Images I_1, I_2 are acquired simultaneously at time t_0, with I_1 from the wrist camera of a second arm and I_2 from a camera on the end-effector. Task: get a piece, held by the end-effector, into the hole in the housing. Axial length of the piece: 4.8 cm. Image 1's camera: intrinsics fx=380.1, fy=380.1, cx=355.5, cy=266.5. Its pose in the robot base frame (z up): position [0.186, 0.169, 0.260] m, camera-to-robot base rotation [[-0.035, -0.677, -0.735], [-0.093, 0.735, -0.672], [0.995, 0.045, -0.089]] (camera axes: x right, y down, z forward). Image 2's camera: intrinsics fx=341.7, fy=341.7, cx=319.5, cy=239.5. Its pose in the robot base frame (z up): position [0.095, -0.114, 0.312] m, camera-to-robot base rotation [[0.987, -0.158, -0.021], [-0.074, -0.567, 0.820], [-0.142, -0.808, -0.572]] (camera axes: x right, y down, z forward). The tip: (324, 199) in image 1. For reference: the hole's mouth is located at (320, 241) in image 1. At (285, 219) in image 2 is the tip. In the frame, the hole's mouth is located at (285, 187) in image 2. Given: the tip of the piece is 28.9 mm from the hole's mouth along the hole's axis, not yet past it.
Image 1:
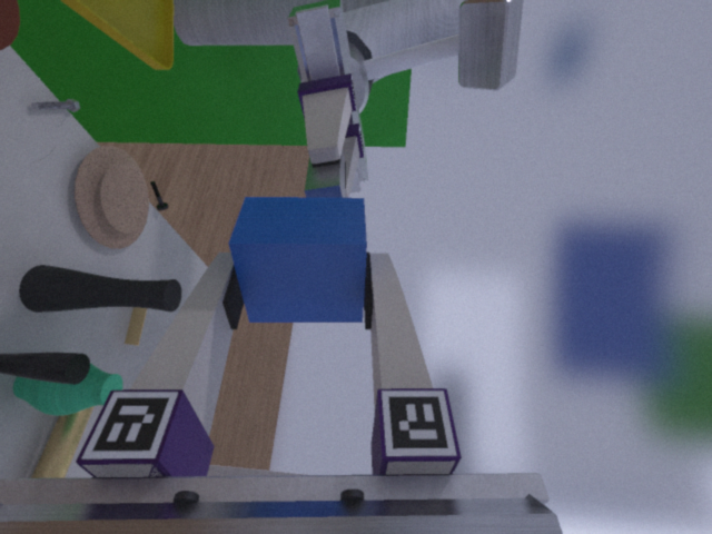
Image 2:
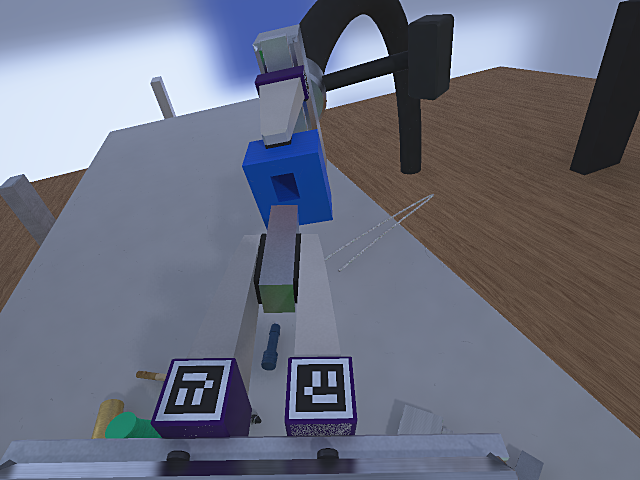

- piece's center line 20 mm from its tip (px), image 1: (326, 177)
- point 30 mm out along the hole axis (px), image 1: (323, 201)
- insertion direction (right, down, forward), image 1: [0.02, 0.68, -0.73]
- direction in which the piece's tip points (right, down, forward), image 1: [0.02, 0.68, -0.73]
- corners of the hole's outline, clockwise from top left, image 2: (270, 176), (293, 172), (300, 198), (278, 202)
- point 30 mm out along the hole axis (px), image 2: (281, 222)
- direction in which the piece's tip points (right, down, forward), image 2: [-0.01, -0.67, 0.75]
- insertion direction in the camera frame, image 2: [-0.01, -0.67, 0.75]
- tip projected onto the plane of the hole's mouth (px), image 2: (289, 186)
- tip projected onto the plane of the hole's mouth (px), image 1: (321, 237)

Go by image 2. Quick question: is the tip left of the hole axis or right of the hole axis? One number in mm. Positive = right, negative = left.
1.7

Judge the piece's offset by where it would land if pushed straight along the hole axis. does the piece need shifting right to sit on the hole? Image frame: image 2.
no

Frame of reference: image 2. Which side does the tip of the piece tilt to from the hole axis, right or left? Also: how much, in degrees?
0.0°

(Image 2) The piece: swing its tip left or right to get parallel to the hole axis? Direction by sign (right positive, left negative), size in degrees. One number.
0.0

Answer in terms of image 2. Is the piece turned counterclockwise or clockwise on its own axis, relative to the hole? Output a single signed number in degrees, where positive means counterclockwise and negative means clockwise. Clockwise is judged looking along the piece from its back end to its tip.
-10.9

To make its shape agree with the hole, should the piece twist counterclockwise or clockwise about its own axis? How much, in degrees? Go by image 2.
10.9° counterclockwise

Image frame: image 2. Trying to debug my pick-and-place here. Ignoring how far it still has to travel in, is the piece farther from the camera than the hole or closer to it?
Closer
